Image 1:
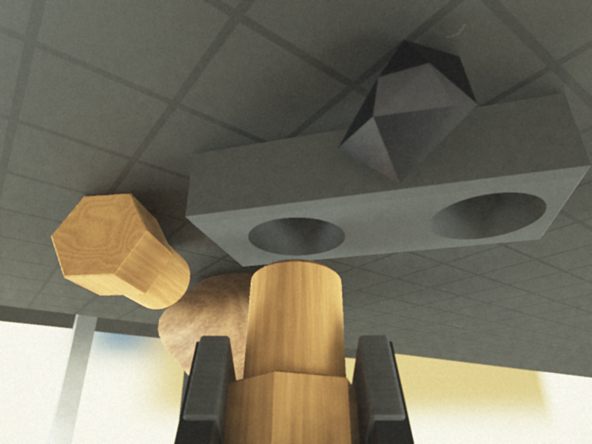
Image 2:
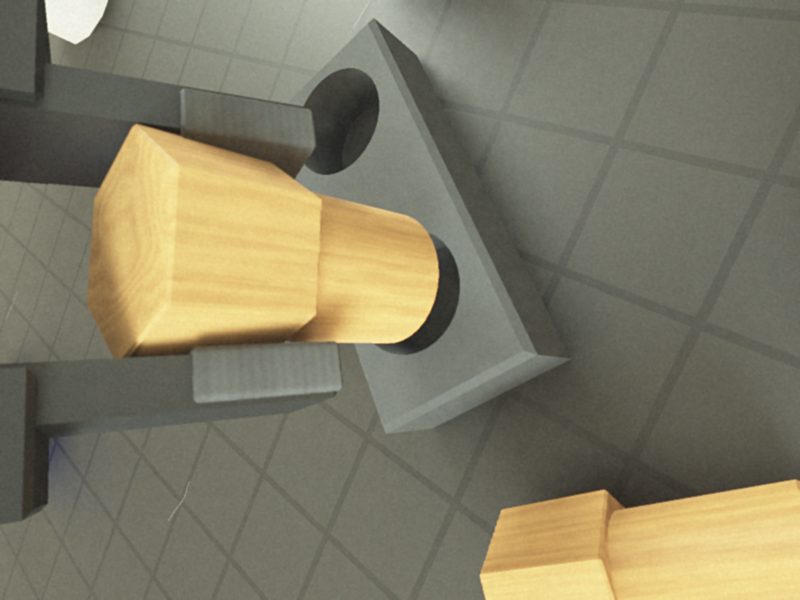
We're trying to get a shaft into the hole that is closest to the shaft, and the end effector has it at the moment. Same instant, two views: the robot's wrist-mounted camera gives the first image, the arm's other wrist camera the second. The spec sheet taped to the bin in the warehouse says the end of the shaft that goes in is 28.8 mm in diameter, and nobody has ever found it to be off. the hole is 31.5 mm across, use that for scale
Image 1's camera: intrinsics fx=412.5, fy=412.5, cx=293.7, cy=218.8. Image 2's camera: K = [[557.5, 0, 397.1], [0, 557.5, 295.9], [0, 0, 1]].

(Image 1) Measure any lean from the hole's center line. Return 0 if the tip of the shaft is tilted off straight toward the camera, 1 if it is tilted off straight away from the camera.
1
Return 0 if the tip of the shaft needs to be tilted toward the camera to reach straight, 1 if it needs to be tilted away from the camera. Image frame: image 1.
0
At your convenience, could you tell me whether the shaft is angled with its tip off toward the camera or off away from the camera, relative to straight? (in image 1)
Away
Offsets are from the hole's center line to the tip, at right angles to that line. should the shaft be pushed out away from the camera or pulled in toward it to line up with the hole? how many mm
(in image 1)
pulled in toward the camera, 5.5 mm
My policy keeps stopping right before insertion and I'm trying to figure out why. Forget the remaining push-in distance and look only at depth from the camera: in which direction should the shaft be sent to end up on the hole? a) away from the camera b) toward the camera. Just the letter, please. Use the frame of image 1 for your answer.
b
